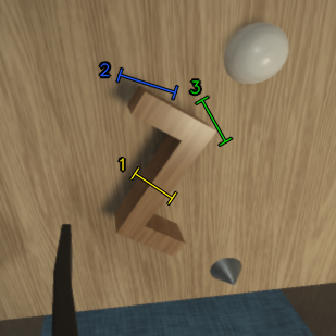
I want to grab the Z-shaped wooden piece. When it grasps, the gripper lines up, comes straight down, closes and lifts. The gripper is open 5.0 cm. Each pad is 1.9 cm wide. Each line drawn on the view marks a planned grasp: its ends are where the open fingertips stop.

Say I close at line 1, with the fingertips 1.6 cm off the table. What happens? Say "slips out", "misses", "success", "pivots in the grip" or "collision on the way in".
success
